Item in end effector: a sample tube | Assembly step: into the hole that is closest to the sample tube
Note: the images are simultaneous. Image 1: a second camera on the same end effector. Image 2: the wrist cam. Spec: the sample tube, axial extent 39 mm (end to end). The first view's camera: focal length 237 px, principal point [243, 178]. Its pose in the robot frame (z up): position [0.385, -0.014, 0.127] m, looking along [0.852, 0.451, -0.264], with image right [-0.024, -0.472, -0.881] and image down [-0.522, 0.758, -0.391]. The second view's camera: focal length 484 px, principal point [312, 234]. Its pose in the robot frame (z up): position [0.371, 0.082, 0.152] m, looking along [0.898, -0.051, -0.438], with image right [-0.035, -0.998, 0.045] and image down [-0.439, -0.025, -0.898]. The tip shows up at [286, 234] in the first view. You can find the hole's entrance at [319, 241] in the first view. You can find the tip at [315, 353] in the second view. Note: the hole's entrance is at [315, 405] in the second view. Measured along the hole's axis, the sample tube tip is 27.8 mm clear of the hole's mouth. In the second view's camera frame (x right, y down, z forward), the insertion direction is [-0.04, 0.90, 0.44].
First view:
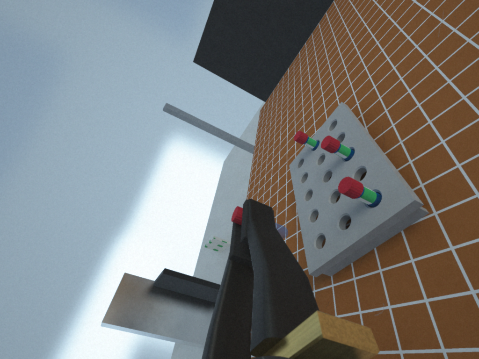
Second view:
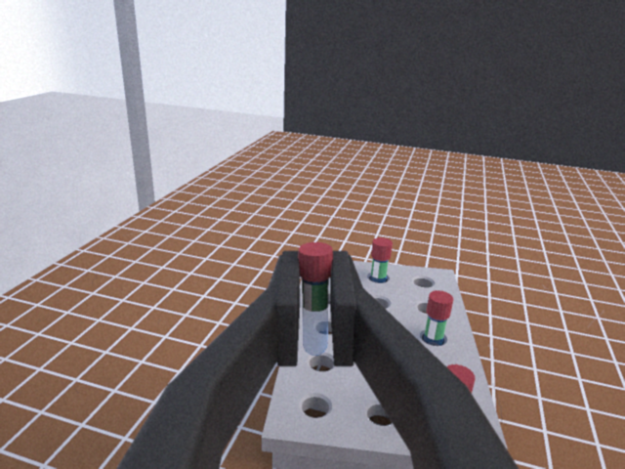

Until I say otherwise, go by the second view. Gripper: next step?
Tilt the sample tube's tail end 3° to the right and 3° toward the viewer, pivoting on its tip. Move the sample tube 1.3 mm to the right and 4.3 mm away from the viewer. Then guide it straight in.
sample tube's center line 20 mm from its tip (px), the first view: [260, 223]
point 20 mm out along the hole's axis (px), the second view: [318, 362]
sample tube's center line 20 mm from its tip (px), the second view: [315, 301]
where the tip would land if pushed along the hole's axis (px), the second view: [311, 413]
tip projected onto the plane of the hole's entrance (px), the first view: [319, 247]
